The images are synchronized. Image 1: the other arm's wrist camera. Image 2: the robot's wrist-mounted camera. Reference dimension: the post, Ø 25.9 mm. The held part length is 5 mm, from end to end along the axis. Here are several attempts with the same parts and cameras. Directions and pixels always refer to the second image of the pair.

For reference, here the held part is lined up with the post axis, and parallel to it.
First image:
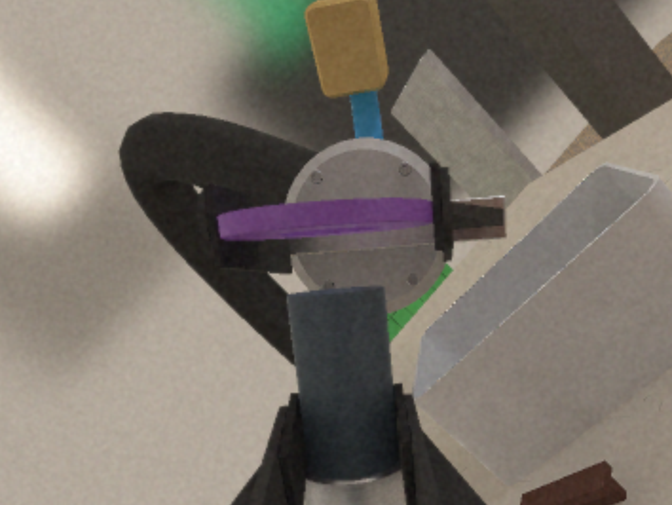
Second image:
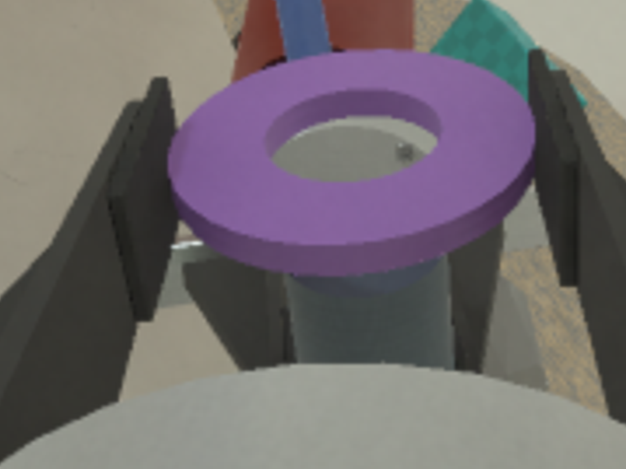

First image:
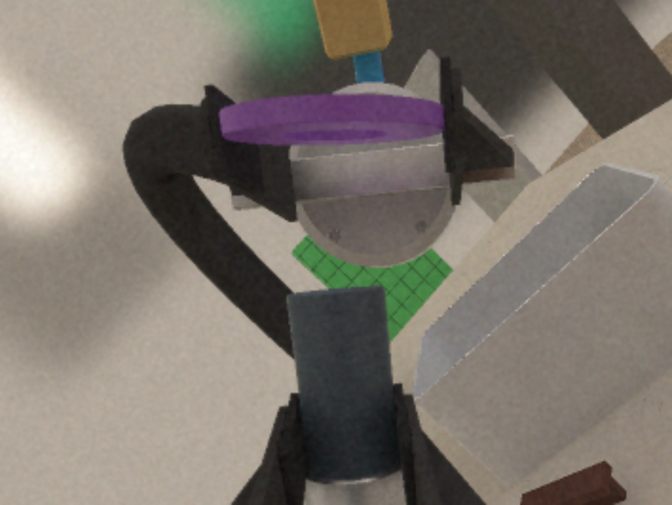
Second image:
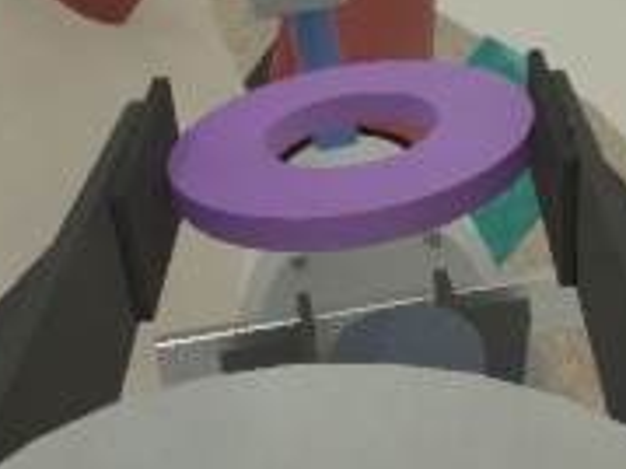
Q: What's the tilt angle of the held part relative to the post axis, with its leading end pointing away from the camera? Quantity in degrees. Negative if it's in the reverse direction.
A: -5.6
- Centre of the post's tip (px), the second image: [405, 354]
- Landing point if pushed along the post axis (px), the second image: [379, 356]

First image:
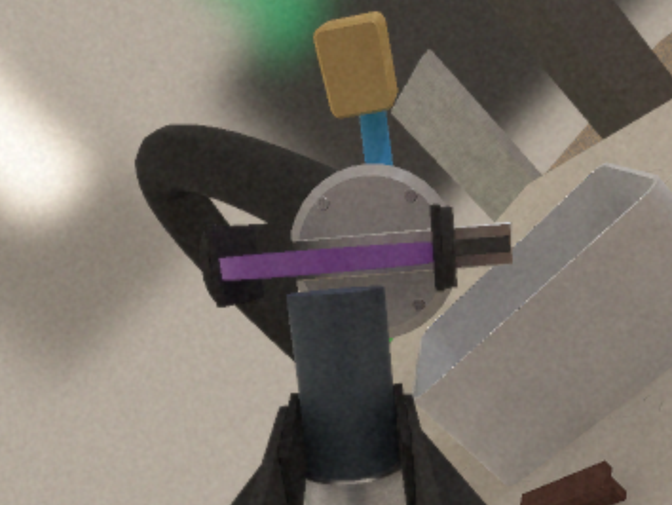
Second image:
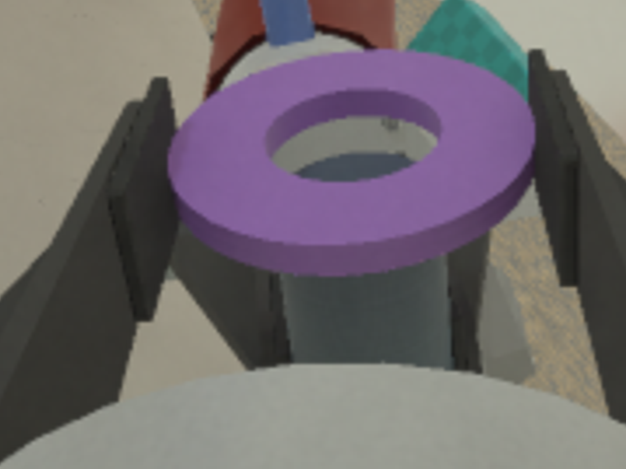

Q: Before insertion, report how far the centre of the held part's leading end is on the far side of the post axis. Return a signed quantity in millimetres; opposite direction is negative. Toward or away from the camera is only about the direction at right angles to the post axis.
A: 2

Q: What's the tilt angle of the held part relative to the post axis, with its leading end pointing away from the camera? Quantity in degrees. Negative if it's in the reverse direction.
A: 0.0
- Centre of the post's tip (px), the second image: [356, 197]
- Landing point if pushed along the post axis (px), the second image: [359, 190]

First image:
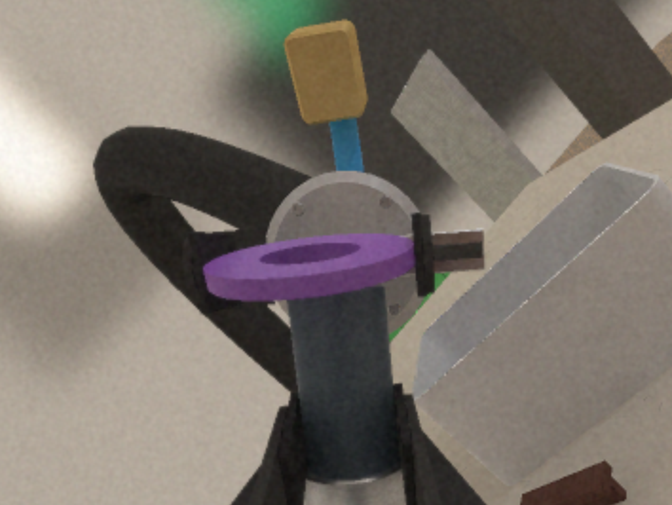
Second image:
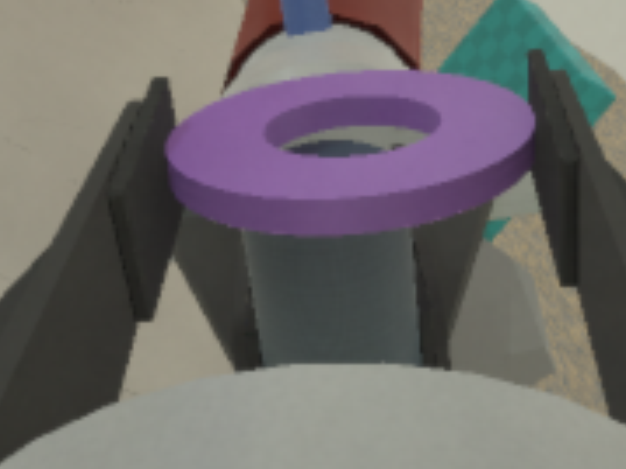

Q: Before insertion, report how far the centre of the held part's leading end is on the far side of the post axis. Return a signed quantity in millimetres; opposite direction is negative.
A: -1

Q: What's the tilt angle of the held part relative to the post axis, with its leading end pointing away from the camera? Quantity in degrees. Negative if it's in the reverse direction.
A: -10.9
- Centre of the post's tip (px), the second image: [322, 184]
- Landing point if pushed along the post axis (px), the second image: [358, 185]
